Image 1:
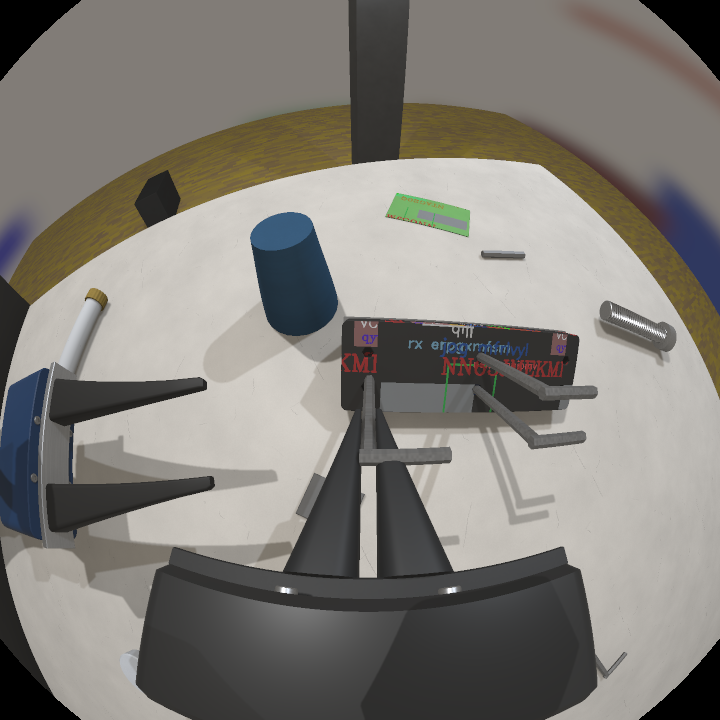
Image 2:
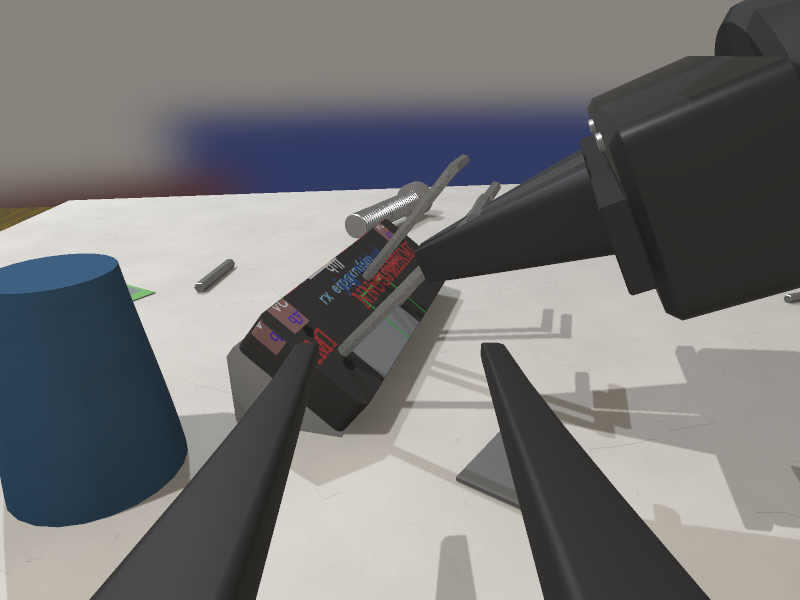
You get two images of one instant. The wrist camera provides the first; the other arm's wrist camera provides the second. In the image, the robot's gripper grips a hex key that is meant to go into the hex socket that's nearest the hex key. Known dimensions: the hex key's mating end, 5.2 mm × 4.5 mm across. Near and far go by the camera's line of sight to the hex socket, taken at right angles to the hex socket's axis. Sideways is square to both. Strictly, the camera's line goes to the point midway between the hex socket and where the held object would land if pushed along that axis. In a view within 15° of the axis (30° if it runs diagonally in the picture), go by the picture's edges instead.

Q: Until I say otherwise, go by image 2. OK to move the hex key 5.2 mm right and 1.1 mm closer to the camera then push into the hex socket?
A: Not yet. Swing the hex key's tail end 4° left, pivoting on its tip. Roll it 2° clockwise, as seen from its tail end. Then make that move, and push it straight in.
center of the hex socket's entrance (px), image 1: (366, 387)
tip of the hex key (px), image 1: (369, 379)
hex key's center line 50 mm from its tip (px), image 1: (368, 423)
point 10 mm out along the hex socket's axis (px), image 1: (366, 393)
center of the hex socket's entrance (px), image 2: (350, 364)
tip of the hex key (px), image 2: (342, 351)
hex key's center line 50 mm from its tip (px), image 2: (428, 265)
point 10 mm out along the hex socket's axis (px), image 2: (364, 347)
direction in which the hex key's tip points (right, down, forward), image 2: [-0.63, 0.63, 0.46]
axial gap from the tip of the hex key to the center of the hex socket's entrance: 1.2 mm
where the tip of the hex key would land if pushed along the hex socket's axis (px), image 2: (340, 353)
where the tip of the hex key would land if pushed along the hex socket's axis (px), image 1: (369, 378)
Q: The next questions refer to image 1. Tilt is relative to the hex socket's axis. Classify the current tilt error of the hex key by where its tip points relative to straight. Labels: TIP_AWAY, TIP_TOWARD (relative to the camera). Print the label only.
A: TIP_TOWARD
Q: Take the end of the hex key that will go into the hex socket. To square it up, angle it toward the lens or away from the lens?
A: Away from the lens
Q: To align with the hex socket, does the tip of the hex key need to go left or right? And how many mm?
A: left, 1.4 mm
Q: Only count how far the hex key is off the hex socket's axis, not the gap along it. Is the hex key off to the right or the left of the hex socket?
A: It's off to the right.
